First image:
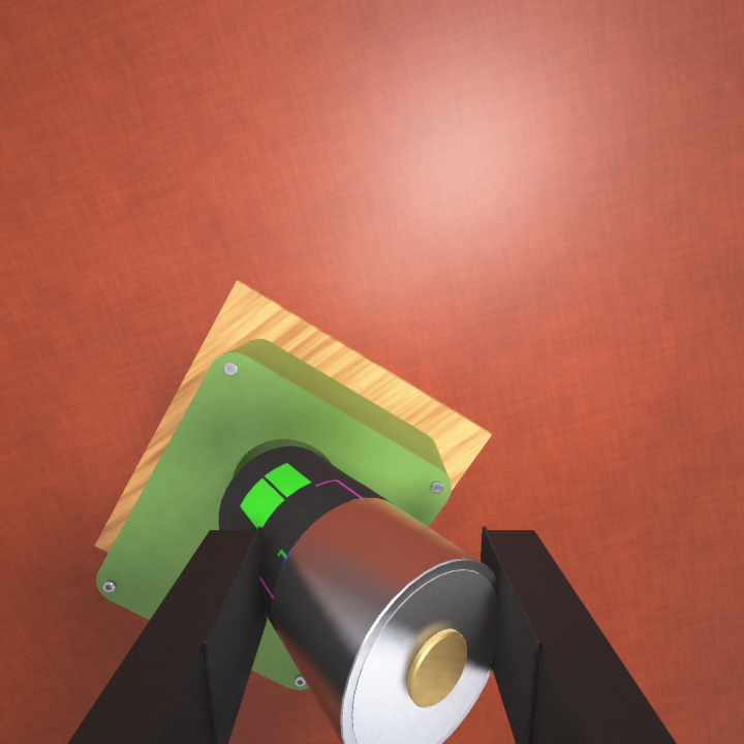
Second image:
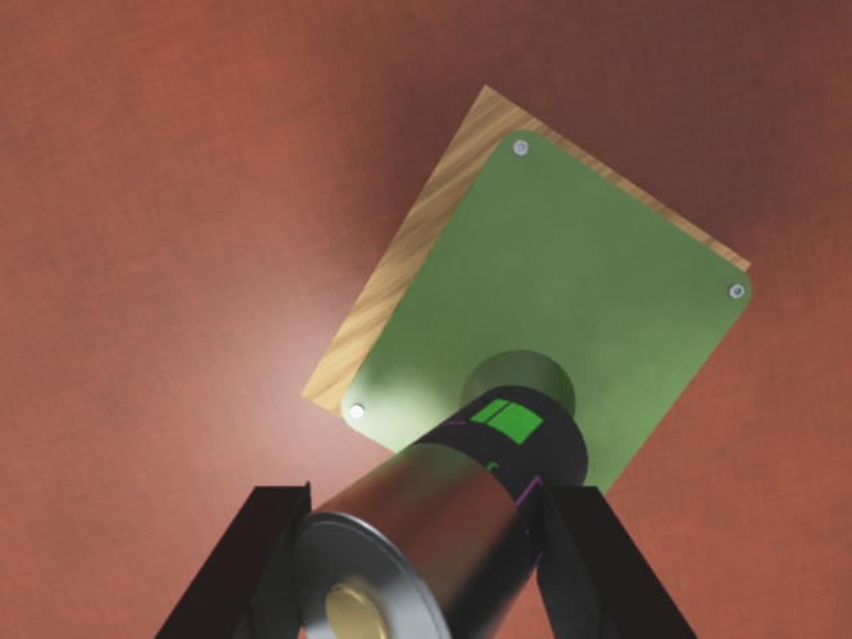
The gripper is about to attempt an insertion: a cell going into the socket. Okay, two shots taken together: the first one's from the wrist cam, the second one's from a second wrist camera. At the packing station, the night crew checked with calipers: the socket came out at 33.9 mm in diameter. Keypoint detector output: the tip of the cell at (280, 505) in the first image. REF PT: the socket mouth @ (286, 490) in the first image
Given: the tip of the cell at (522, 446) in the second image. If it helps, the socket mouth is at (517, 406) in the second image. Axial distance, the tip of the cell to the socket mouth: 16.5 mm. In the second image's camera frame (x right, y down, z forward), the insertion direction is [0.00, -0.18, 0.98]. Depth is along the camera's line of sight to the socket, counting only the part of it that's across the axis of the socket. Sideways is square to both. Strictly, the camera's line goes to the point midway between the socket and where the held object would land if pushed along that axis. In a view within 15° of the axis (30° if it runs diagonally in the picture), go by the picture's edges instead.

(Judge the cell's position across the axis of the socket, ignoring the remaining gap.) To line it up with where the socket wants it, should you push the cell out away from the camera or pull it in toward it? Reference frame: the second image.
Pull in

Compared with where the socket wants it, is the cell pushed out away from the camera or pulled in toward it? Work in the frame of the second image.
Pushed out

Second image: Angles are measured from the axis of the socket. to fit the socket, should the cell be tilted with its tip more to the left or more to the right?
left

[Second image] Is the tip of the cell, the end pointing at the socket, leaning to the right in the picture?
Yes
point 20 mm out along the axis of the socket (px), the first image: (271, 527)
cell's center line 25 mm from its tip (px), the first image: (324, 550)
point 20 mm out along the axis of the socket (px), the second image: (534, 436)
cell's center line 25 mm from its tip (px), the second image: (476, 495)
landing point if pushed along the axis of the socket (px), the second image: (510, 420)
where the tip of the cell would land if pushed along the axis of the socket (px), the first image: (292, 477)

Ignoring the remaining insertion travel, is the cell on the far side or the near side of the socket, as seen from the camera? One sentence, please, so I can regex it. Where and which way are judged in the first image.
It is on the near side.
